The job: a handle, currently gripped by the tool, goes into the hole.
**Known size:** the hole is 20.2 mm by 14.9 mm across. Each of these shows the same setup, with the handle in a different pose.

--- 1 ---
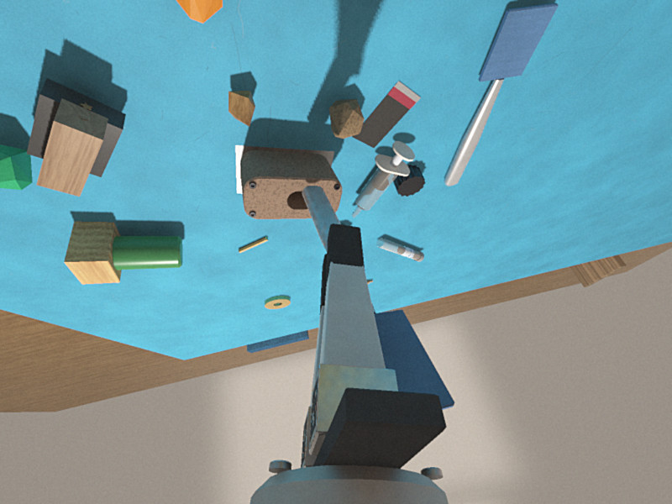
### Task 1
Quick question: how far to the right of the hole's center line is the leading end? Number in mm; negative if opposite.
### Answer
+9.1
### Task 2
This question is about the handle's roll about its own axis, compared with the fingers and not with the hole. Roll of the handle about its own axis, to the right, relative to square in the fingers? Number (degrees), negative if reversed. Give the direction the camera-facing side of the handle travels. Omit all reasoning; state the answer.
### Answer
0.0
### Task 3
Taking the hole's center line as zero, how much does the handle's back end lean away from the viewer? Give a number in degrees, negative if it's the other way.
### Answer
-1.6
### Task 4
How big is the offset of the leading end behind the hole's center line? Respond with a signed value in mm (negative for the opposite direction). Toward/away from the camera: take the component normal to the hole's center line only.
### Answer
-9.1
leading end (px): [311, 189]
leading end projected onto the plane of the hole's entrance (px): [309, 185]

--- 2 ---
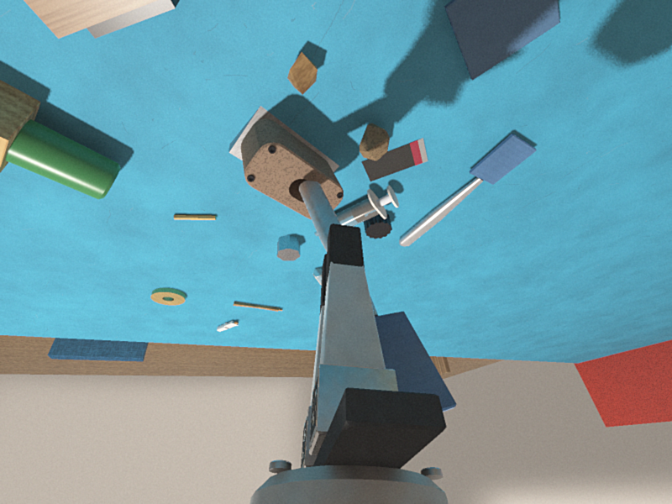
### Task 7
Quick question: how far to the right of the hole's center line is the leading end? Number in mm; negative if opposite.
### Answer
+4.6
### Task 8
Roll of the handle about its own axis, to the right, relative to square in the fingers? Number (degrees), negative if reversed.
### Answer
0.0
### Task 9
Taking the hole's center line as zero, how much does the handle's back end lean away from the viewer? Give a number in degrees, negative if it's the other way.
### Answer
+2.3
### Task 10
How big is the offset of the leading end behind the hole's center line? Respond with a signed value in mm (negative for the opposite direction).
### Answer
-3.9
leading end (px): [308, 184]
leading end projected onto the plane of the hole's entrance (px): [307, 183]

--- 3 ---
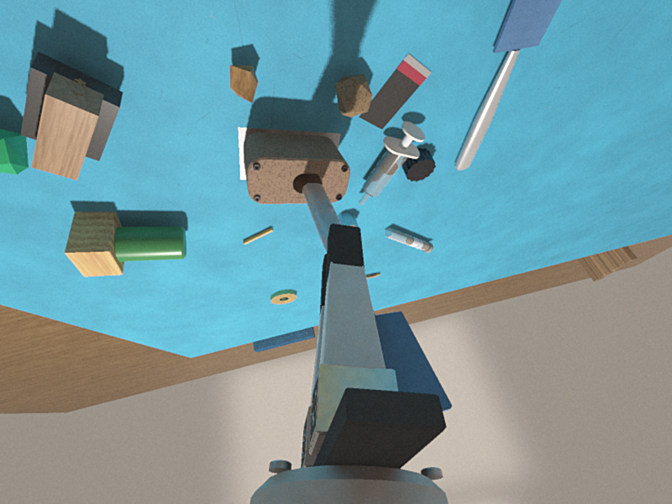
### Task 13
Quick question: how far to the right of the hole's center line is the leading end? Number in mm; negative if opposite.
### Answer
+1.6
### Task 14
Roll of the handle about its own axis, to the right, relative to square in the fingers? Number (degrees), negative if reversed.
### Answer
-0.1
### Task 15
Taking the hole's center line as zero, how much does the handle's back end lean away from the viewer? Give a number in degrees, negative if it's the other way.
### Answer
+0.2
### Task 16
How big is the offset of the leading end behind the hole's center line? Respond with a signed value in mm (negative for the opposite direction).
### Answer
+0.7
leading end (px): [311, 186]
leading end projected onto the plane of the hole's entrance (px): [310, 183]

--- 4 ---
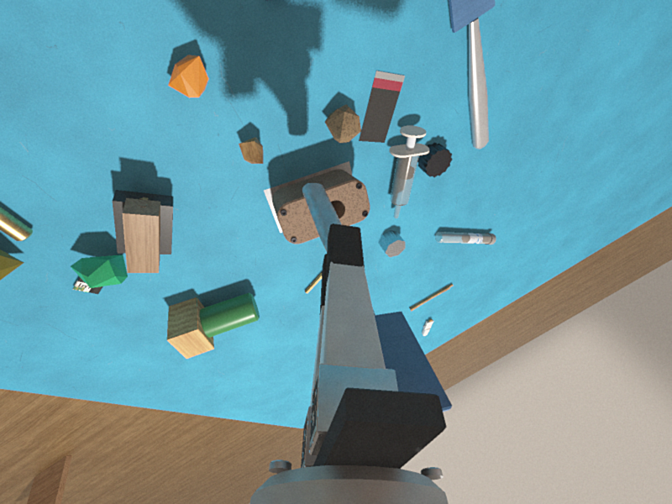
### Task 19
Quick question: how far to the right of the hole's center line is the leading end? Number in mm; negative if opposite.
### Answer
-15.7
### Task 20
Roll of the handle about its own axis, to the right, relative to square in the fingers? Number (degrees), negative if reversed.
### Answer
0.0
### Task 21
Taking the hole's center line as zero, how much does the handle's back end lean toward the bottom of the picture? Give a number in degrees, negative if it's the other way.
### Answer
+16.4
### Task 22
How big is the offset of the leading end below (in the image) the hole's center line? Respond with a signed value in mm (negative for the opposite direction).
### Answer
-20.9
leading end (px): [311, 186]
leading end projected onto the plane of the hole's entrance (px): [309, 183]
